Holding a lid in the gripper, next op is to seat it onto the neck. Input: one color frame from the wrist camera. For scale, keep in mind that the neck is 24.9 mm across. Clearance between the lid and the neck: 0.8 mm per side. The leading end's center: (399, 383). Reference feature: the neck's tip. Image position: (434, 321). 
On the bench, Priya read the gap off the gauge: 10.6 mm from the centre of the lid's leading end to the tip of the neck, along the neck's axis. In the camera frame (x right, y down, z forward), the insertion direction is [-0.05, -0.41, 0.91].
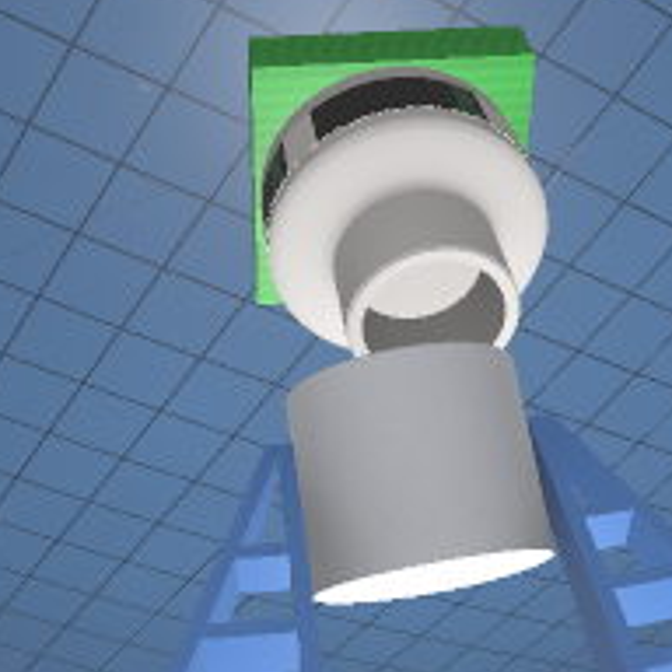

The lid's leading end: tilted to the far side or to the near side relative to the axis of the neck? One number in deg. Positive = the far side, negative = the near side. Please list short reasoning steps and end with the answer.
If it were straight, the lid would be seen about 42° from end-on
It's seen about 73° from end-on
Its rear end leans 73 - 42 = 31° to the far side, so its leading end points to the near side
Final answer: -31
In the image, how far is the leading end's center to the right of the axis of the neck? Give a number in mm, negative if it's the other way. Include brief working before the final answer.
Leading end at (399, 383), neck at (434, 321)
Gap along the axis ≈ 10.6 mm
Pushed straight on, it lands at (387, 334)
Its miss has a component of 49.1 px left
Scale that way ≈ 7.22 px/mm
Offset = 49.1 / 7.22 = 6.8 mm
Final answer: -6.8
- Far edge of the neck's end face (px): (450, 382)
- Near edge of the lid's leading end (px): (381, 350)
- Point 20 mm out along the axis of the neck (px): (464, 416)
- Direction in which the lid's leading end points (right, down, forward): [-0.12, -0.82, 0.56]
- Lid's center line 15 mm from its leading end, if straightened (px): (419, 461)
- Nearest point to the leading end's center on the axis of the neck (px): (449, 369)
